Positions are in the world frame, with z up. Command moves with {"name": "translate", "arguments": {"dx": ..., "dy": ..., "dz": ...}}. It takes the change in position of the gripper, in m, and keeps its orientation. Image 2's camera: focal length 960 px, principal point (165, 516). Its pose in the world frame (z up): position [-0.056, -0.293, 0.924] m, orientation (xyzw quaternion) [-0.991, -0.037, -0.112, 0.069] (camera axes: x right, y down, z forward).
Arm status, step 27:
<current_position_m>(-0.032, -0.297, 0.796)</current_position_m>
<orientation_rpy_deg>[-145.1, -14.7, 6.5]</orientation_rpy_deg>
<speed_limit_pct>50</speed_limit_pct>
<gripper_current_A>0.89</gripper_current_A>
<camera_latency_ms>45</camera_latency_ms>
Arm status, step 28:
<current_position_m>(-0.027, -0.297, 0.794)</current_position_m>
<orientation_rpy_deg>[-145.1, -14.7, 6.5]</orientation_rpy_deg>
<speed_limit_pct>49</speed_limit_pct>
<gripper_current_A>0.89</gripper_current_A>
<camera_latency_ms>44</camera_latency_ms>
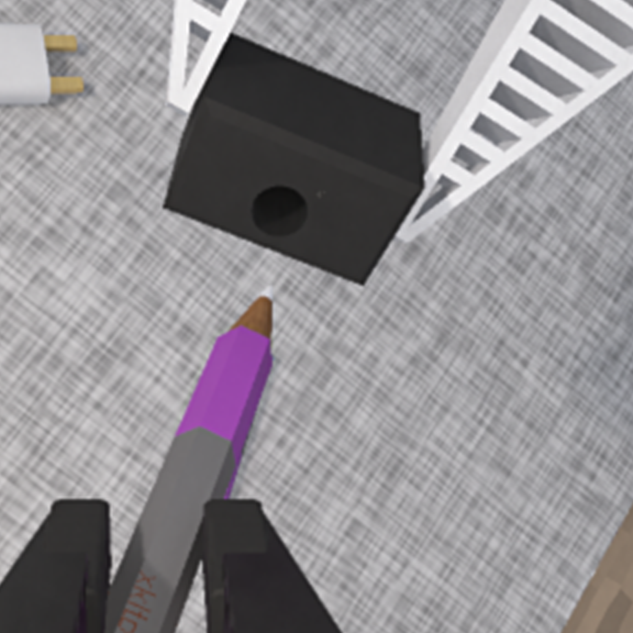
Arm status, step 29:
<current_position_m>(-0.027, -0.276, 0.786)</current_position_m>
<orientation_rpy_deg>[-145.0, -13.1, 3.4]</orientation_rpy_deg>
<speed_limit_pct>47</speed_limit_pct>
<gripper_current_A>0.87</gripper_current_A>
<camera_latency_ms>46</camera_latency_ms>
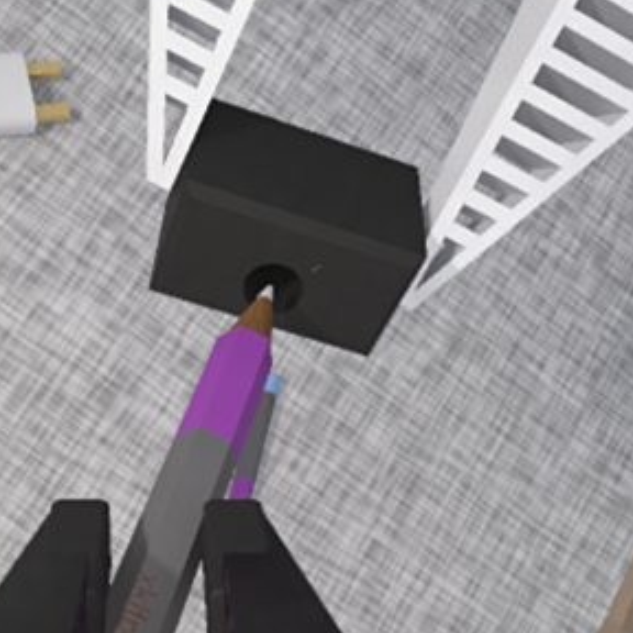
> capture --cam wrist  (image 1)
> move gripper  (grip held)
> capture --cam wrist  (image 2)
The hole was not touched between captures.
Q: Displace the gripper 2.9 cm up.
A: {"name": "translate", "arguments": {"dx": 0.000, "dy": 0.000, "dz": 0.029}}
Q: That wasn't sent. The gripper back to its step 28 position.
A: {"name": "translate", "arguments": {"dx": 0.000, "dy": -0.021, "dz": 0.008}}
